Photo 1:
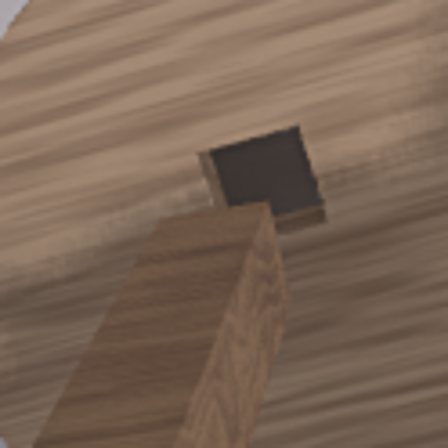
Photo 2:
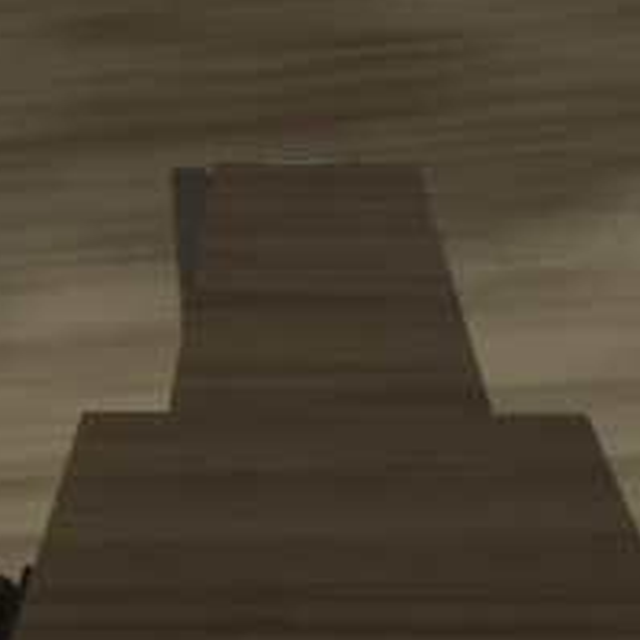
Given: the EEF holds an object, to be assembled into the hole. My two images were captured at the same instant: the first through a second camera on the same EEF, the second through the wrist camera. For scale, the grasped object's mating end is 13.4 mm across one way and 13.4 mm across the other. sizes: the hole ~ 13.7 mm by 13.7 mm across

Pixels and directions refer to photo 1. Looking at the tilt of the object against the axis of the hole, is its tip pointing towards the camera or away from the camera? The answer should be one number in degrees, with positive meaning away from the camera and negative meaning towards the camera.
-1.5
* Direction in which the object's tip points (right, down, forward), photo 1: [0.03, -0.24, 0.97]
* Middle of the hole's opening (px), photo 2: [272, 257]
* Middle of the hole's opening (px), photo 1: [262, 188]

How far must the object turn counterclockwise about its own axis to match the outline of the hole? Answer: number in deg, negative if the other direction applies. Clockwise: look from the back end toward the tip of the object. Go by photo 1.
4.9

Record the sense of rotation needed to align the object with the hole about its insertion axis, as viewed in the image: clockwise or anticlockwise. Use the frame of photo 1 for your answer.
anticlockwise
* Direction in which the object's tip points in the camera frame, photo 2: [-0.02, -0.01, 1.00]
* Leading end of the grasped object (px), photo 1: [226, 261]
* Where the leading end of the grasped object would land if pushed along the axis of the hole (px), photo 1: [239, 215]
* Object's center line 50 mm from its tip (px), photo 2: [326, 521]
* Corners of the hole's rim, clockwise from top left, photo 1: [196, 154], [297, 126], [328, 222], [228, 249]
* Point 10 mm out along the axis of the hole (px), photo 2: [263, 289]
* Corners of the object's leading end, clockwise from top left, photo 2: [213, 162], [417, 164], [415, 367], [211, 366]

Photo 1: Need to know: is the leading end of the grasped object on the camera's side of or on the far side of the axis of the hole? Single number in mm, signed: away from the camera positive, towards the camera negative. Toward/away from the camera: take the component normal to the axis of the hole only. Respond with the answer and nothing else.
4.5

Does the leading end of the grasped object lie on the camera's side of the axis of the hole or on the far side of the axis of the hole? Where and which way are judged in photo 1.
Far side

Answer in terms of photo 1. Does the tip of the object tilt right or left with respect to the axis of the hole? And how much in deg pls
Right, 2.6°

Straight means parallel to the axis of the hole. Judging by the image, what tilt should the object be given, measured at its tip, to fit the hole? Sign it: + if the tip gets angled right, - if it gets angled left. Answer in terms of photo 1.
-2.6°
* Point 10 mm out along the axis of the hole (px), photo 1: [255, 215]
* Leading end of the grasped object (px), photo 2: [315, 265]
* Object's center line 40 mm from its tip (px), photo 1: [158, 424]
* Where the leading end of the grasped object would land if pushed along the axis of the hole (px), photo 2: [324, 215]

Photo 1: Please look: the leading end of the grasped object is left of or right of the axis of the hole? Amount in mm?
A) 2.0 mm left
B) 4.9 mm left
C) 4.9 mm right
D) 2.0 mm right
A

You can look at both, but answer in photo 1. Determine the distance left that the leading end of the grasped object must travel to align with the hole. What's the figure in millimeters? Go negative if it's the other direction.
-2.0
